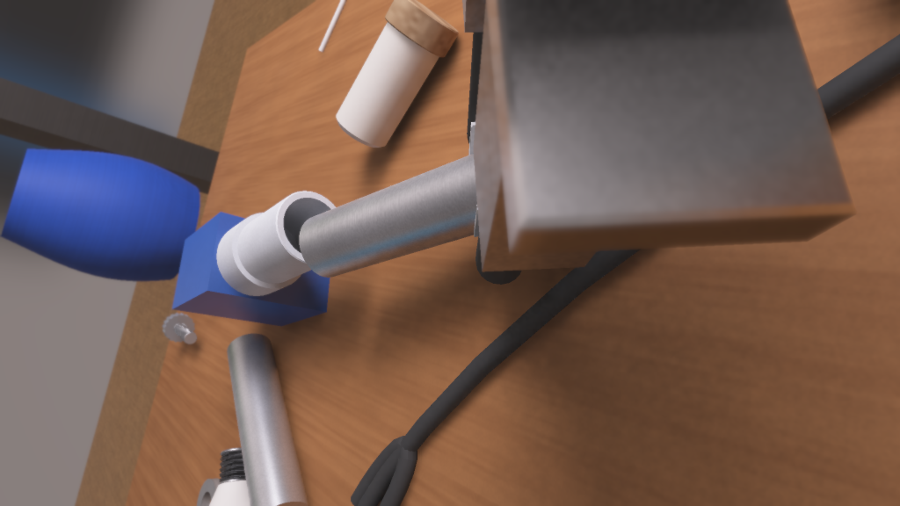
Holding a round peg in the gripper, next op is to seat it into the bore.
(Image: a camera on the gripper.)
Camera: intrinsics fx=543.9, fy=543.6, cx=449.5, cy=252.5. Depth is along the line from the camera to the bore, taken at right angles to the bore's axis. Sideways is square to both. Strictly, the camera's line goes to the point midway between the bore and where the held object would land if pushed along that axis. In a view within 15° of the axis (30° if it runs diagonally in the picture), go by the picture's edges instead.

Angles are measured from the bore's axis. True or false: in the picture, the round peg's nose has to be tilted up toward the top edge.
False

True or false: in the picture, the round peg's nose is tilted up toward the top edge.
True

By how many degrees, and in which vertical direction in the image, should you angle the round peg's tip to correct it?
5° down

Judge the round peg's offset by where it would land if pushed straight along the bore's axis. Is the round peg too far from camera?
No

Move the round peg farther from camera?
Yes

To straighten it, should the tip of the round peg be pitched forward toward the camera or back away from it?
The tip should be pitched back away from the camera.

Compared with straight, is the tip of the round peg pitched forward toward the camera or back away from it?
The tip is pitched forward toward the camera.

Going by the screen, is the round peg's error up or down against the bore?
The error is down on the screen.

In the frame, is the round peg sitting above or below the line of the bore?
Below

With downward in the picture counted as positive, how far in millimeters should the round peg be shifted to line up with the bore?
-7.5 mm
